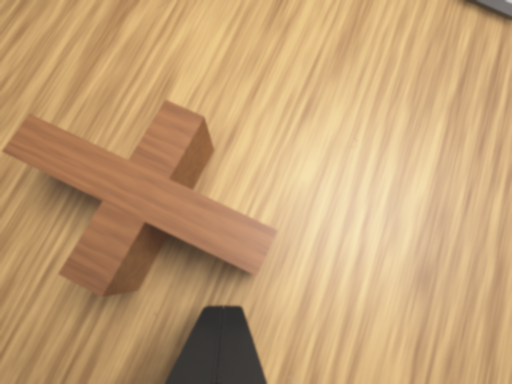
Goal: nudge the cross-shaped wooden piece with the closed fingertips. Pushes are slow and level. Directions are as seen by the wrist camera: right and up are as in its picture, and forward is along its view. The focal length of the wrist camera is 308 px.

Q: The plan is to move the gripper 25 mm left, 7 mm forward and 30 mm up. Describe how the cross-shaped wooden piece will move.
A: It slides along with almost no turn.

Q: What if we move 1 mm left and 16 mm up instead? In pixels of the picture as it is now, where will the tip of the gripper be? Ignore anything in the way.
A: (221, 266)

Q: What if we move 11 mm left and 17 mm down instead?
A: (193, 354)

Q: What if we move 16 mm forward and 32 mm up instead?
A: (227, 219)

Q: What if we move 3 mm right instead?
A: (230, 310)

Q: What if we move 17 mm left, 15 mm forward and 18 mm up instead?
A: (186, 253)
